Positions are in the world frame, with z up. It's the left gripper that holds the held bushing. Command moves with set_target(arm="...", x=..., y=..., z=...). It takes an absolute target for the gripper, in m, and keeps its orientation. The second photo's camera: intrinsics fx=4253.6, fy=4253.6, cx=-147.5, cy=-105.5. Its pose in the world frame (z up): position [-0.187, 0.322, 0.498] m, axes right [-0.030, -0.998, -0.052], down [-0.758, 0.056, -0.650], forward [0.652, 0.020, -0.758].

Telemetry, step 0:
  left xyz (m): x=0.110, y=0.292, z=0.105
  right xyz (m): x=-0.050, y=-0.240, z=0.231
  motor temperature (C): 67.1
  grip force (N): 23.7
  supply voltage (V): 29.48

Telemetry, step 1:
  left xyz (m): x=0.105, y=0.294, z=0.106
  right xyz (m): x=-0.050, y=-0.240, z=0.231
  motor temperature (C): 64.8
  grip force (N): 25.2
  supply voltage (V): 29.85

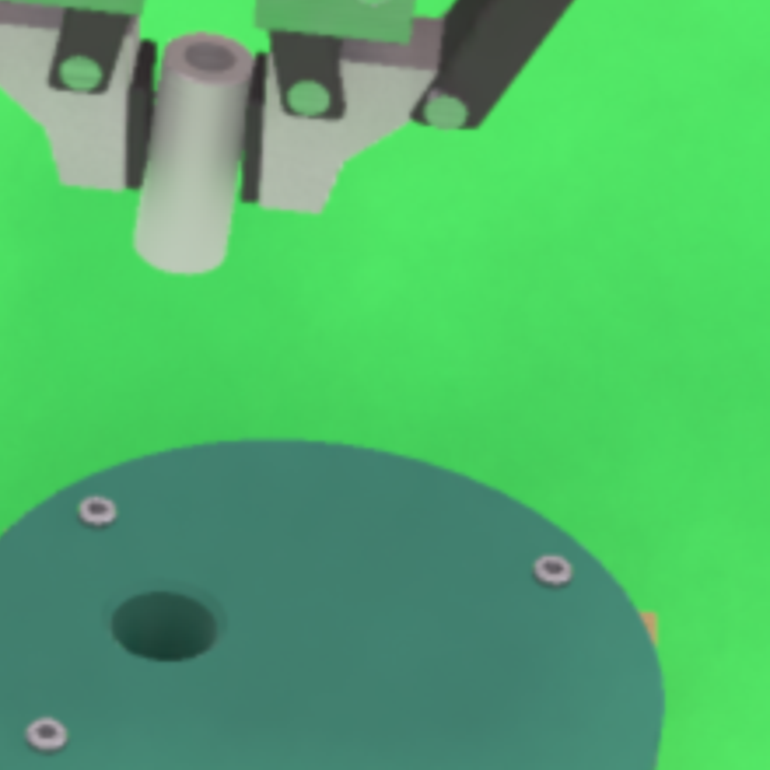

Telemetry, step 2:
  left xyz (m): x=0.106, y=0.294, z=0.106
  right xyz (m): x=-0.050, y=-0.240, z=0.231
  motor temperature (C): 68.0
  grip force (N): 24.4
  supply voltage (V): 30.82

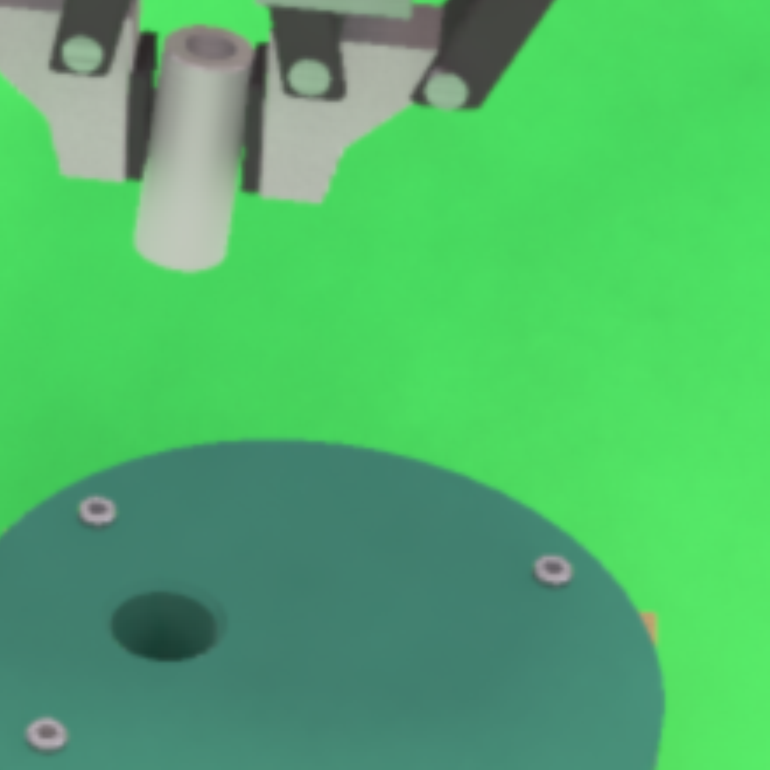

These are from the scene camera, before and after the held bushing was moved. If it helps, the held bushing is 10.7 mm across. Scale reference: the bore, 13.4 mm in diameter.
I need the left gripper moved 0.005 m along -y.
set_target(arm="left", x=0.106, y=0.289, z=0.106)
